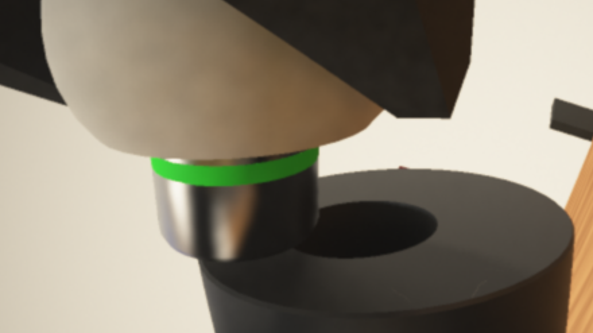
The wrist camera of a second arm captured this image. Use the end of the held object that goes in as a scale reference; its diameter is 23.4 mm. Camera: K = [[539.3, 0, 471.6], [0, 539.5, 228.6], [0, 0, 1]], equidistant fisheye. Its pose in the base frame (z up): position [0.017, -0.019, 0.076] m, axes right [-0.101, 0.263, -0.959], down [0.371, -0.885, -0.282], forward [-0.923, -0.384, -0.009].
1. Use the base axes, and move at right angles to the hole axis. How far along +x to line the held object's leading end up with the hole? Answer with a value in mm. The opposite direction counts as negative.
-10
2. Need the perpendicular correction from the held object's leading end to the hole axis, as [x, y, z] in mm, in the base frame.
[-9.5, 4.1, -14.9]
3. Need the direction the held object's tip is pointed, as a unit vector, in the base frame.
[-0.05, -0.99, -0.15]
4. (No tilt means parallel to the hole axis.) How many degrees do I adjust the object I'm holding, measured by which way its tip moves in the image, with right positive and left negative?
5°
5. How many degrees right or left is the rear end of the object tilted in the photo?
5° right.
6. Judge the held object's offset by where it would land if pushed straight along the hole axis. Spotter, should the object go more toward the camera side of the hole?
No
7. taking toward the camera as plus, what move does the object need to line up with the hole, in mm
-2 mm
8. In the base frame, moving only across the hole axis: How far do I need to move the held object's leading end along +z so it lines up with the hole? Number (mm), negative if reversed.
-15
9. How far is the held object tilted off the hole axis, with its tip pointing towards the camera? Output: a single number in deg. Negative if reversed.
-5
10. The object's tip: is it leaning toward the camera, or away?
away
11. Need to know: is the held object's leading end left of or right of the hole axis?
left
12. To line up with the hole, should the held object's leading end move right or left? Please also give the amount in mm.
18 mm right
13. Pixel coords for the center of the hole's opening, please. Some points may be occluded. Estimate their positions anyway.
(360, 225)
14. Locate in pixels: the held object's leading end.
(238, 224)
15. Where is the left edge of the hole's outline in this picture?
(283, 235)
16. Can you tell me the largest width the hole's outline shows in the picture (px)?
155
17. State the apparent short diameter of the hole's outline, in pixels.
57
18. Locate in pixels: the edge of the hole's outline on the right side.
(435, 216)
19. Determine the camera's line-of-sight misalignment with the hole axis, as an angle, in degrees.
69
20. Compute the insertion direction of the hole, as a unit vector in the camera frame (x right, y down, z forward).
[0.00, 0.93, 0.37]
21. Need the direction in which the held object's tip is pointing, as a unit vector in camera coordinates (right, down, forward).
[-0.11, 0.90, 0.42]
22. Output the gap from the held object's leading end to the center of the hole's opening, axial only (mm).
3
